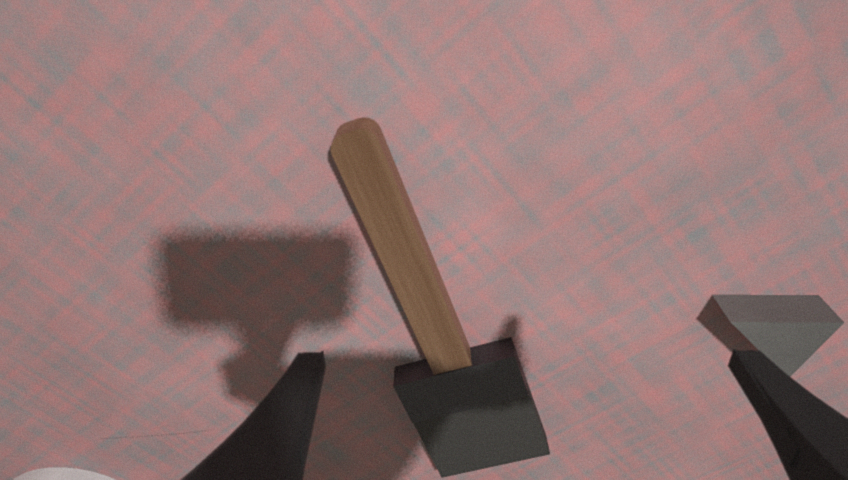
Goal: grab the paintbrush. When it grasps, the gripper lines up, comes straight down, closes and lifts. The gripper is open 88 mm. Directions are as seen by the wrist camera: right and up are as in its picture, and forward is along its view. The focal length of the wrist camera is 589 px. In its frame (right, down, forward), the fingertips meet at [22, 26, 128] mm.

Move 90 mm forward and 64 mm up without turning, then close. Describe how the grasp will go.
A finger hits the paintbrush on the way in.
